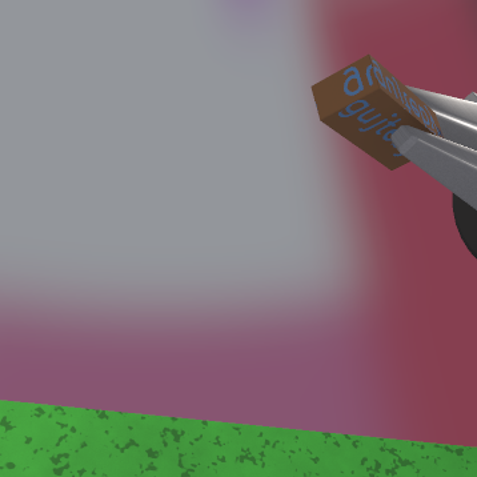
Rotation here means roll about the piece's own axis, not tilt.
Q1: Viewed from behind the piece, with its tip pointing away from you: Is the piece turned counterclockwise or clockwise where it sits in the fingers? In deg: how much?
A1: 16° counterclockwise
